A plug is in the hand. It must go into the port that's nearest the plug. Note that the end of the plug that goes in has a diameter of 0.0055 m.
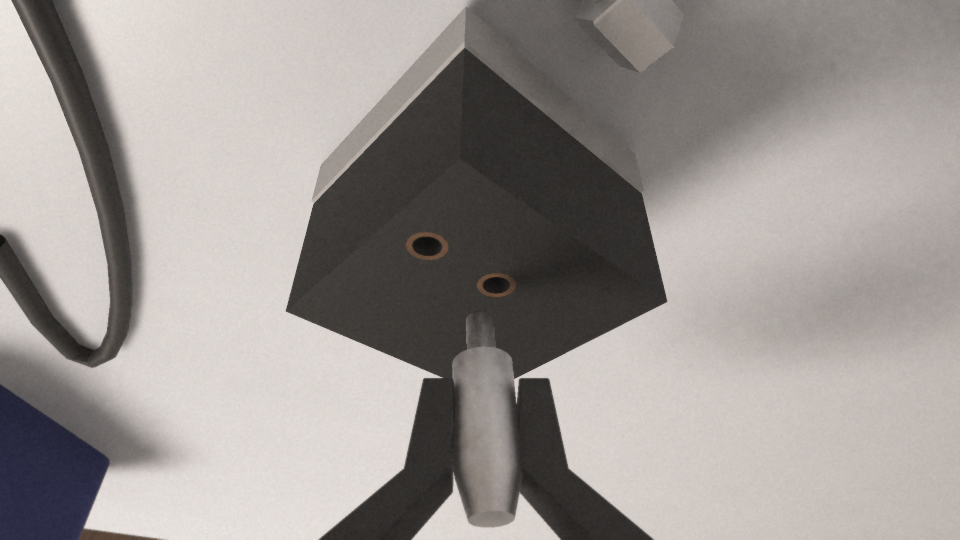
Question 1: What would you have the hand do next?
Tilt the plug's back end 3.1 degrees left and 2.9 degrees away from the camera, pivoting on its tip. Move the plug 3 mm right and 1 mm toward the camera. Then guide it straight in.

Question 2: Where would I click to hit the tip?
(479, 316)

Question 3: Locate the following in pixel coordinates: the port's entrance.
(496, 285)

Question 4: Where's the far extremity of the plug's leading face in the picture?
(479, 322)

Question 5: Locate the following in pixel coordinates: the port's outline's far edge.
(496, 293)

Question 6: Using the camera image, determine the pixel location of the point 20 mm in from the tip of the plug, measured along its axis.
(484, 407)

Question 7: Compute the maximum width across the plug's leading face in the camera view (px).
19 px

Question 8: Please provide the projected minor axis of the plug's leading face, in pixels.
12 px

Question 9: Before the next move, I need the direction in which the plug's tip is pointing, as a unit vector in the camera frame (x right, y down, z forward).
[-0.05, -0.75, 0.66]

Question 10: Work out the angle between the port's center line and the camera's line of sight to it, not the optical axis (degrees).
52.7 degrees

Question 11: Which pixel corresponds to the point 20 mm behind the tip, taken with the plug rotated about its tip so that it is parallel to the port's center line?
(478, 410)

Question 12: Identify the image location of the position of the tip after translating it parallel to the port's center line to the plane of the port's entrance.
(479, 288)
